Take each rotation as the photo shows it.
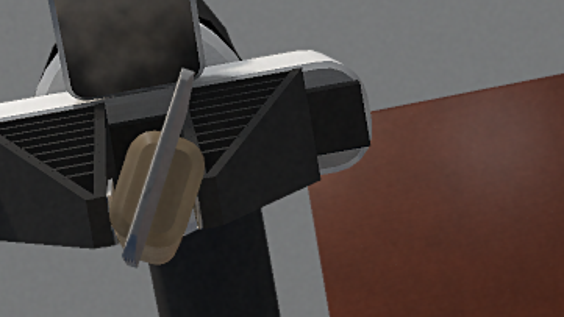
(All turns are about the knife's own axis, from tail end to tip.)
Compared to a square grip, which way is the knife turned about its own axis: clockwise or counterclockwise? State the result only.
Clockwise
